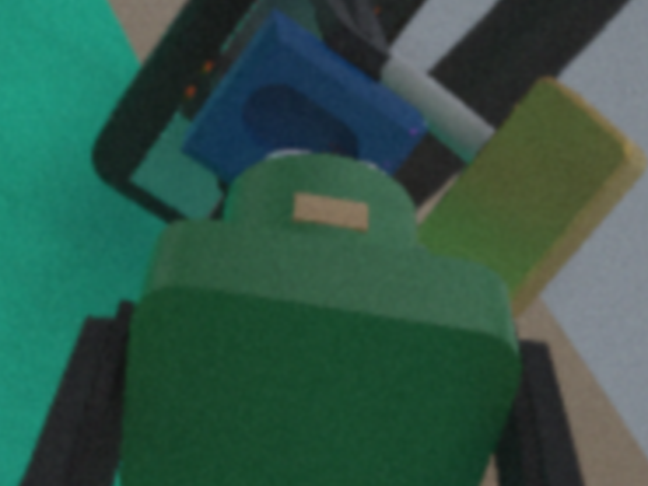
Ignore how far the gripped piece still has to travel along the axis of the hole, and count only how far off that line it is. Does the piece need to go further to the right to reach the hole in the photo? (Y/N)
N

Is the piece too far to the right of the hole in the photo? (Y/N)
Y

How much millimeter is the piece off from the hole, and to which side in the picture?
2.3 mm to the right

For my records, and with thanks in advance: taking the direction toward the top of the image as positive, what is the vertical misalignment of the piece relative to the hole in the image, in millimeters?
-1.5 mm

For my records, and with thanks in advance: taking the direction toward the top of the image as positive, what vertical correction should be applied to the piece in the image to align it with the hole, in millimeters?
+1.5 mm

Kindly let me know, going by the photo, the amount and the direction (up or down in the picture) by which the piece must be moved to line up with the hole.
Up, 1.5 mm

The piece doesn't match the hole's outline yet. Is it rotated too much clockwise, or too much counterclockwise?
It's rotated too much counterclockwise.

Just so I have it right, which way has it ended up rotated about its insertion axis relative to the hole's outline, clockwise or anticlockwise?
Anticlockwise

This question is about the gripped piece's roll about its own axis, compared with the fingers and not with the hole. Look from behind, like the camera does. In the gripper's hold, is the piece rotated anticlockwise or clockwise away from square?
It's rotated clockwise by 7 degrees.

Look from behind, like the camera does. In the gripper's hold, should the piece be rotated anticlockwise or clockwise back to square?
It should be rotated anticlockwise by 7 degrees.

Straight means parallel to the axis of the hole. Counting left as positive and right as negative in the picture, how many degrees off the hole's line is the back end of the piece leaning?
4°

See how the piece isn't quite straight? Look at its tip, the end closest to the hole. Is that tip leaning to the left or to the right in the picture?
Right

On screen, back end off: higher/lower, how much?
Lower, 12°
